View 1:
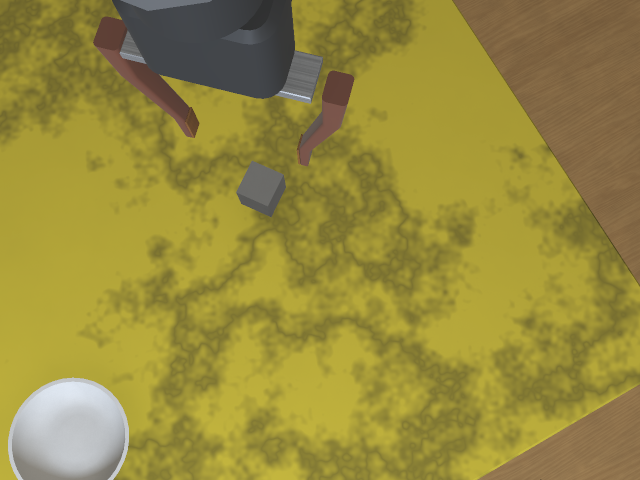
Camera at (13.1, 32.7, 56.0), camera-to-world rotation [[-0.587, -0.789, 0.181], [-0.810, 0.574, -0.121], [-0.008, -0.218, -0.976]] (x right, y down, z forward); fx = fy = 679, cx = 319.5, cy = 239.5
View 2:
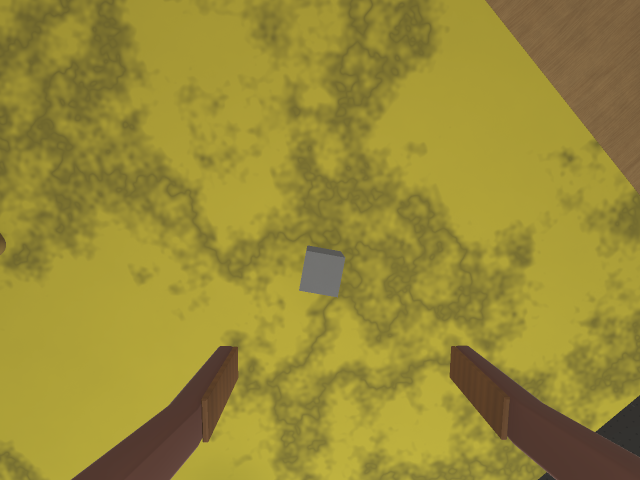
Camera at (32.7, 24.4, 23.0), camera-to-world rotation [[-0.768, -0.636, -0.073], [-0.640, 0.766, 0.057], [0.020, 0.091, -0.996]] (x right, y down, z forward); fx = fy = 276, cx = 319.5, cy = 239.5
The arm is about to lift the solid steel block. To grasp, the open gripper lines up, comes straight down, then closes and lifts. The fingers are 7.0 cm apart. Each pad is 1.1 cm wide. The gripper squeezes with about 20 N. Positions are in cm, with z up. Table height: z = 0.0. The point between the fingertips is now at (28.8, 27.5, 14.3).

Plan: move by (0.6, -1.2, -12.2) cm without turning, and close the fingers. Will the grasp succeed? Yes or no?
Yes

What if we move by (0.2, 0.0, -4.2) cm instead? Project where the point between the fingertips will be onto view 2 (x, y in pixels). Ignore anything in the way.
(332, 313)

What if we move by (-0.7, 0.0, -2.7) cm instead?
(350, 338)
